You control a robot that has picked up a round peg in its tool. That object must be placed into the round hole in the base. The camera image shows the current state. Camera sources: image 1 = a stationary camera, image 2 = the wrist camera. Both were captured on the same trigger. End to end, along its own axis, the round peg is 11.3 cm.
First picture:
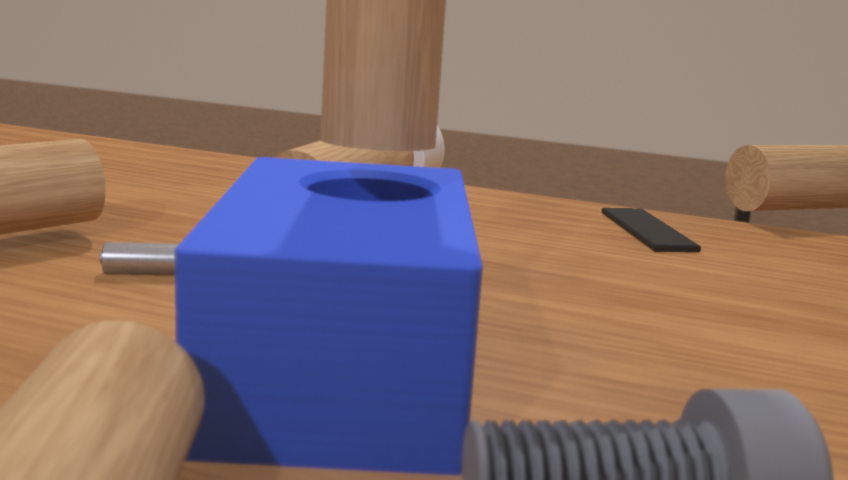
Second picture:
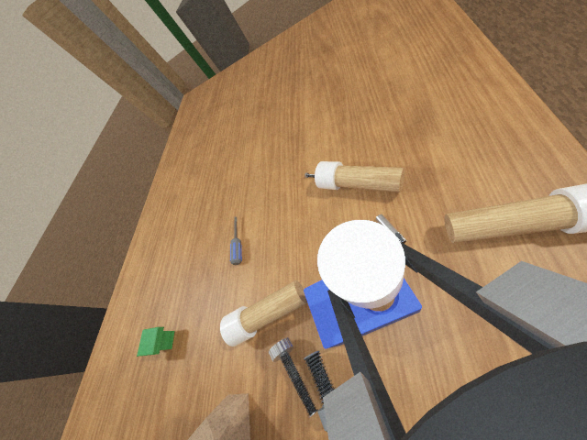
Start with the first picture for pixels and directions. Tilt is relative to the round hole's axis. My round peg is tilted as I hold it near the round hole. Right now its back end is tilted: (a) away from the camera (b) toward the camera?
a
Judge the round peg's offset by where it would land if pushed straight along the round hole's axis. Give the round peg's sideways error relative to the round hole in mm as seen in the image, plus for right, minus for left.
+1.6 mm
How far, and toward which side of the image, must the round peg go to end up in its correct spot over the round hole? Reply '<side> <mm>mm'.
left 1.6mm
